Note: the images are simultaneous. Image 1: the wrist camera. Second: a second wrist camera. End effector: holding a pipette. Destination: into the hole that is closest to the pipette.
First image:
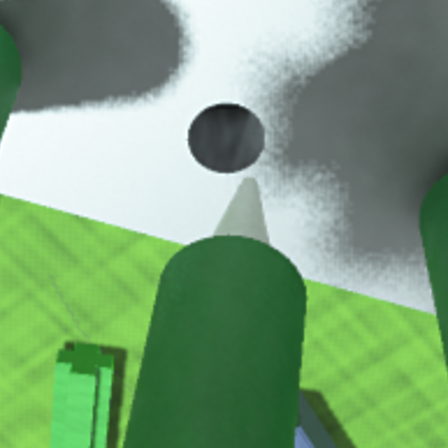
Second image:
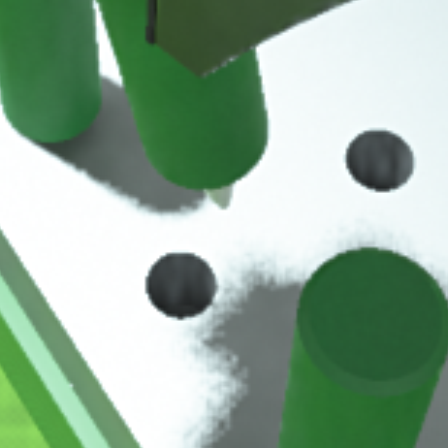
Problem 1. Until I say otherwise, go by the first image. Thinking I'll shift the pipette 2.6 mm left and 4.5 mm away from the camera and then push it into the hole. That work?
No. Swing the pipette's rear end 4° right and 5° toward the camera, pivoting on its tip. Then make that move, and guide it straight in.
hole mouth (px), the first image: (226, 138)
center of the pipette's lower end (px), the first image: (249, 183)
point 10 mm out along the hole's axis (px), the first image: (224, 180)
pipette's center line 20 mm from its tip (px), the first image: (230, 306)
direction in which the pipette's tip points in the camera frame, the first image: [0.13, -0.67, 0.73]
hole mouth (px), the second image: (180, 284)
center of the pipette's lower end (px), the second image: (223, 202)
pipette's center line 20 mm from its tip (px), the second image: (203, 124)
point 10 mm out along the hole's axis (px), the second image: (180, 251)
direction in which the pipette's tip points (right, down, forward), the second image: [0.16, 0.56, 0.81]
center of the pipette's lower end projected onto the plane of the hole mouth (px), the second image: (220, 270)
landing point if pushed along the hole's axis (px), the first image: (250, 101)

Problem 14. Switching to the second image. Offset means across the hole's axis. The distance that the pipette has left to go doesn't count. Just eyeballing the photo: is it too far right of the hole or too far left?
It's too far right.

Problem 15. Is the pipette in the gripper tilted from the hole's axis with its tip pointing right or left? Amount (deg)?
7° right

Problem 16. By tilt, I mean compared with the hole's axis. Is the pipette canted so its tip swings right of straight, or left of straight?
Right
